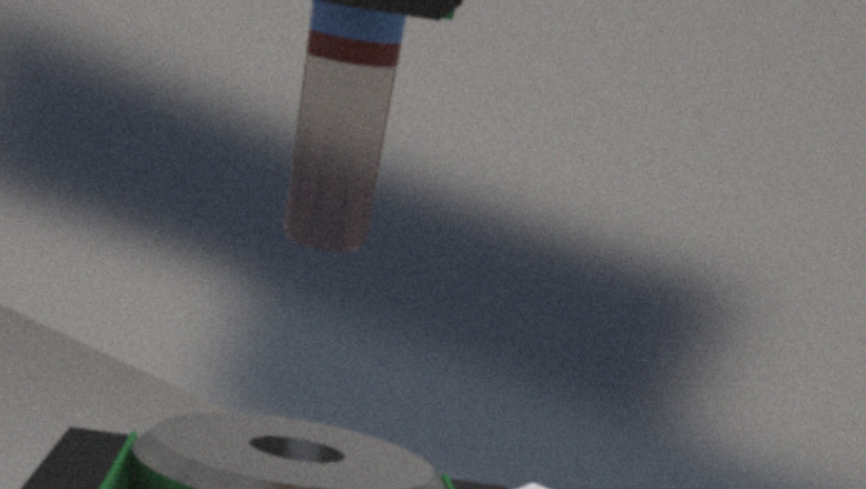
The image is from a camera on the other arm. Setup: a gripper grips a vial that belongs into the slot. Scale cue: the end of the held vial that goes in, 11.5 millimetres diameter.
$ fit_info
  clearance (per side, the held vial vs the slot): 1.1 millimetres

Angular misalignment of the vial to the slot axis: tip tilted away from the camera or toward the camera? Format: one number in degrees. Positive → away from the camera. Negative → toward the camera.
17
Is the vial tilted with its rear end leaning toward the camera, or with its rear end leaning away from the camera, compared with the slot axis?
toward
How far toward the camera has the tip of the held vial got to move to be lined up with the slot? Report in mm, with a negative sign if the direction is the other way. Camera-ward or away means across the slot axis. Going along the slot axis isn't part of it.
6.6
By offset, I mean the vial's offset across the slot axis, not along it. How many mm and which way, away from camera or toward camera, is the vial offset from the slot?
6.6 mm away from the camera.
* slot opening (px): [297, 448]
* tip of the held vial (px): [324, 239]
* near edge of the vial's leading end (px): [322, 250]
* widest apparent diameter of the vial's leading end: 74 px
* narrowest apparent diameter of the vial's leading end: 22 px
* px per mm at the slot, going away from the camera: 1.6
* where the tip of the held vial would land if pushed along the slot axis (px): [292, 437]
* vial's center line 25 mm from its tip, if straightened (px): [355, 45]
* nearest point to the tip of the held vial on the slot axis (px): [331, 239]
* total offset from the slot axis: 6.7 mm
